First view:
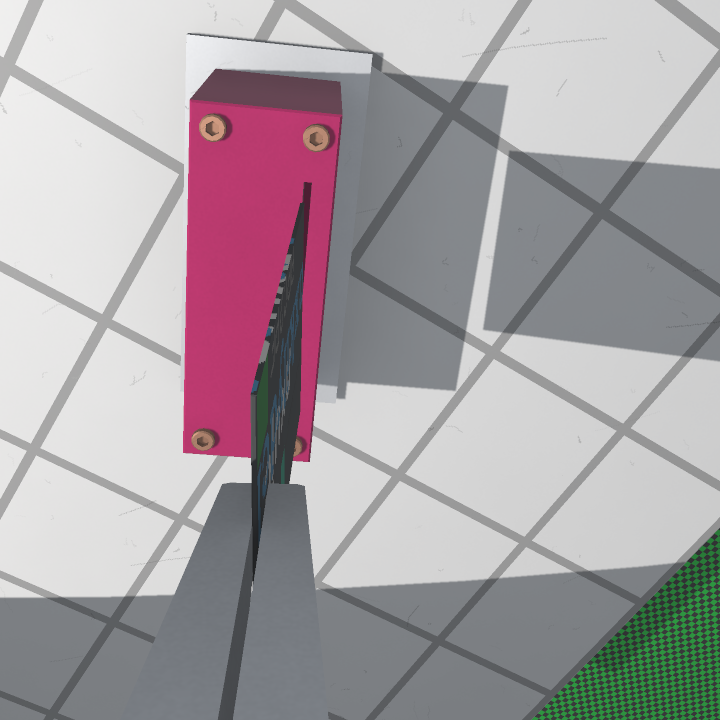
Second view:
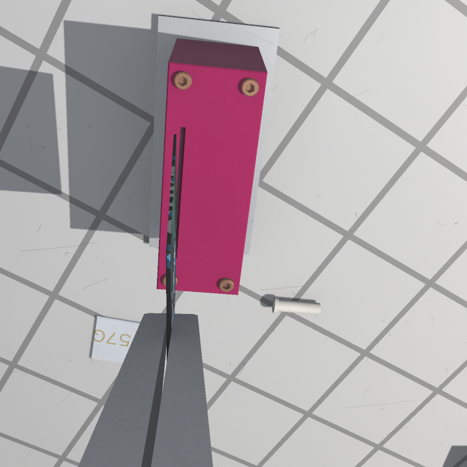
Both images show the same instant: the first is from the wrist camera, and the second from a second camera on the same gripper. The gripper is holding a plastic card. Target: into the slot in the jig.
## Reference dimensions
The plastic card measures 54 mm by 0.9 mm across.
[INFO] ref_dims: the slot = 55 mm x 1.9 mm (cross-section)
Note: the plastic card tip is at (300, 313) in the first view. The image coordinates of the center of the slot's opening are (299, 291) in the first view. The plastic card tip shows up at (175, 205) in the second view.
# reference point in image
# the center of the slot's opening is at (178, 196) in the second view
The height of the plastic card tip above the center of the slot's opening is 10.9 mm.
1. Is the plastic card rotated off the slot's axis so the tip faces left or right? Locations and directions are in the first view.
Right

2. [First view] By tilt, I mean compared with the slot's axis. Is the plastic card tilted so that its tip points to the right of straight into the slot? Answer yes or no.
yes

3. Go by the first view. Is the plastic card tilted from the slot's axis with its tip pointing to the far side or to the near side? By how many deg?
Near side, 1.8 degrees

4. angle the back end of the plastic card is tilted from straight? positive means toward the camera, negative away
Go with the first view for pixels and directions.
-1.8°

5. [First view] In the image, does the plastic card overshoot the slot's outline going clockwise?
No.

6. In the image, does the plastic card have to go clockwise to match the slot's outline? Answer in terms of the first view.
Yes.

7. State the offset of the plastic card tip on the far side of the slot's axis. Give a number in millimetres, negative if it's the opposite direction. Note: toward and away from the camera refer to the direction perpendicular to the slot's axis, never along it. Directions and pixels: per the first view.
+1.1

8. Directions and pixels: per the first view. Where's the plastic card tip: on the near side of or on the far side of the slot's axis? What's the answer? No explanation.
Far side

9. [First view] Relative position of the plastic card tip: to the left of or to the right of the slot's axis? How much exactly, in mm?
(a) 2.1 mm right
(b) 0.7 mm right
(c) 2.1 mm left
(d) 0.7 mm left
b

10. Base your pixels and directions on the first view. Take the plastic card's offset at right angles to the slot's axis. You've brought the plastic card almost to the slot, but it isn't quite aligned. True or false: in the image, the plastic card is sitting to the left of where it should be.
False
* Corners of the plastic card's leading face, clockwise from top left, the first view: (300, 208), (304, 208), (300, 406), (296, 406)
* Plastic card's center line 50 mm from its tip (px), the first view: (279, 424)
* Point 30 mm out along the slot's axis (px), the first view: (294, 342)
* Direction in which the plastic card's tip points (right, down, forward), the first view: [0.02, -0.46, 0.89]
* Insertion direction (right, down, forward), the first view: [-0.03, -0.44, 0.90]
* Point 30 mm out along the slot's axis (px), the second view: (173, 233)
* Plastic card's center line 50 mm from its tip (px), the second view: (171, 276)
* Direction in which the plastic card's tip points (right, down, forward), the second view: [-0.07, -0.45, 0.89]
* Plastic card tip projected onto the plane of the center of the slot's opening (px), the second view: (176, 193)
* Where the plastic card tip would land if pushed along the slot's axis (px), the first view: (301, 295)

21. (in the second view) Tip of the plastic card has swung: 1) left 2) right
1

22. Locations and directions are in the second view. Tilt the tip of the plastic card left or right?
Right

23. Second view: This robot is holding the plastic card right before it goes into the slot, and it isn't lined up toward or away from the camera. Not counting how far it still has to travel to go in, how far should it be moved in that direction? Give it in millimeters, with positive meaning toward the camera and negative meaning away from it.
-1.0 mm

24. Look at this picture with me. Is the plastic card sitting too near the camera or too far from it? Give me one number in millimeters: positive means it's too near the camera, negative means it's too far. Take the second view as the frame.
+1.0 mm
